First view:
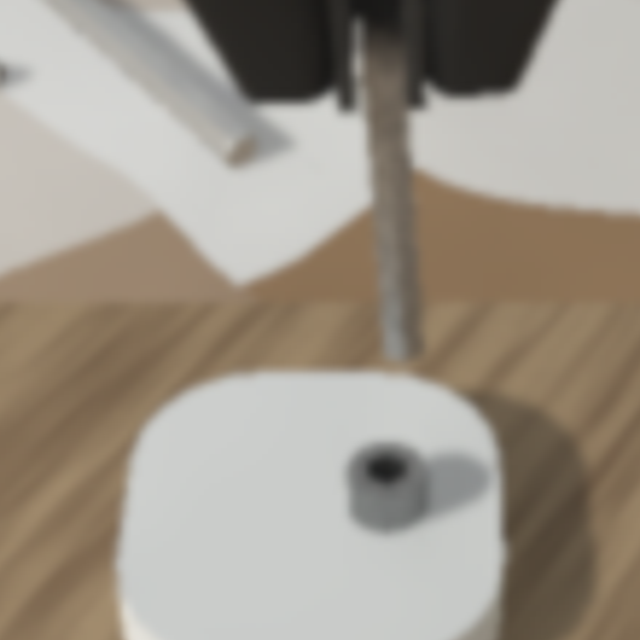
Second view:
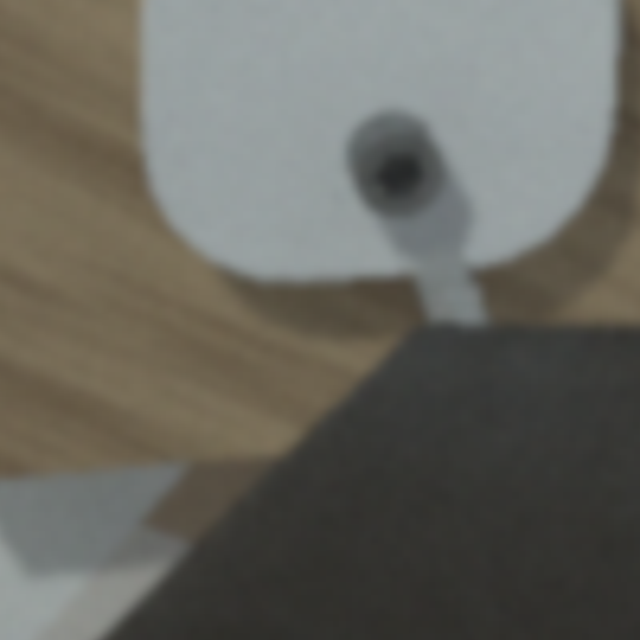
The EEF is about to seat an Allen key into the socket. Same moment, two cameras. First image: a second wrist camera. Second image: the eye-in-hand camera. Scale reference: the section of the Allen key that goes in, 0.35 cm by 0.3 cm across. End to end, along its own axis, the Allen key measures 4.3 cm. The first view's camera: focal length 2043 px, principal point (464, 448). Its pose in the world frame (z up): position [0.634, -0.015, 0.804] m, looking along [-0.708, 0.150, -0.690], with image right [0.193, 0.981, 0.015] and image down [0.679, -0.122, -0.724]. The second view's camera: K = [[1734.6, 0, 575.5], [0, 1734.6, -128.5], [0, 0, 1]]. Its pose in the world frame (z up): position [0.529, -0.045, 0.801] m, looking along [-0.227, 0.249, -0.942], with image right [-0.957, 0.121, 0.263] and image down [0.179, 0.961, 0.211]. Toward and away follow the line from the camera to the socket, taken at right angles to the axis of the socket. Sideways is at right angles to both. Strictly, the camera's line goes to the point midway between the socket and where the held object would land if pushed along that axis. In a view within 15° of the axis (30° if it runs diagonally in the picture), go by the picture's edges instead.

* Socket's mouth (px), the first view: (386, 469)
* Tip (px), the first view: (404, 349)
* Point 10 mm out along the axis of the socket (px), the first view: (385, 376)
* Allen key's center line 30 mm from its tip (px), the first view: (380, 23)
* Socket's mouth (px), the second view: (400, 175)
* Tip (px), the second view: (442, 269)
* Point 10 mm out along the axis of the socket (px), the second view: (426, 234)
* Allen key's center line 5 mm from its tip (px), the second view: (453, 301)
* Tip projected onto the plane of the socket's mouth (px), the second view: (409, 195)
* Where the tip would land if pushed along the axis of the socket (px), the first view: (405, 463)
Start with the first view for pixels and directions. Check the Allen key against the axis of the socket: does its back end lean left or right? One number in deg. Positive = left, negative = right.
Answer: +2.8
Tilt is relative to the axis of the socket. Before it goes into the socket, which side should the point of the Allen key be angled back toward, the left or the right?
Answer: It should be angled back toward the left.
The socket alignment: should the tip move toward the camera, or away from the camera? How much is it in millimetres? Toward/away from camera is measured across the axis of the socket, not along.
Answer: Toward, 0.7 mm
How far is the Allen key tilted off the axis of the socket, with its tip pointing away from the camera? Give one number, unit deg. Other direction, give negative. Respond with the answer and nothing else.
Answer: +3.3
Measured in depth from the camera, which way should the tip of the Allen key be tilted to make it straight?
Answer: Toward the camera
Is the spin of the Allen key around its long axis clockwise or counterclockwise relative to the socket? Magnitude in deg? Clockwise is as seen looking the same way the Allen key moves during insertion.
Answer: Can't tell exactly from this view: somewhere between 26.0° clockwise and 5.0° counterclockwise. I'd look again from closer, or from another side.
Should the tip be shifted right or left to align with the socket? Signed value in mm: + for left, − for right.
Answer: +1.5
